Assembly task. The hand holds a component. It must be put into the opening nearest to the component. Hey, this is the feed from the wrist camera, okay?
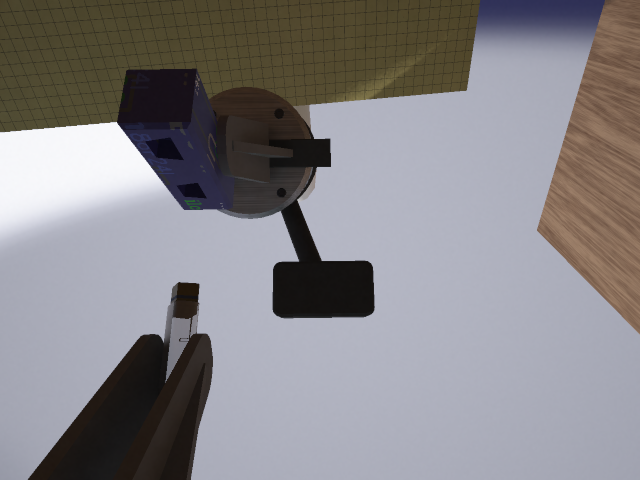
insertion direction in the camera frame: [-0.01, -0.94, 0.34]
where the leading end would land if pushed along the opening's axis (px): (194, 195)
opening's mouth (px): (191, 191)
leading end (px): (185, 285)

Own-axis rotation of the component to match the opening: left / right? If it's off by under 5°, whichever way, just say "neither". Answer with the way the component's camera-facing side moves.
left
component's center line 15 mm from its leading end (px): (179, 340)
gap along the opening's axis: 28 mm

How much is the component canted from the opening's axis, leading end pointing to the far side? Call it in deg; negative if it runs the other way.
0

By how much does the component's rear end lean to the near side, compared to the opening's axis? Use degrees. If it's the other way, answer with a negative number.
0

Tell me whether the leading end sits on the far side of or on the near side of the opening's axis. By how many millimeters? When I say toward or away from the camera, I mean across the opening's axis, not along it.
far side, 3 mm

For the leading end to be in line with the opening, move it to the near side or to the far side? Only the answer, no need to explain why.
near side
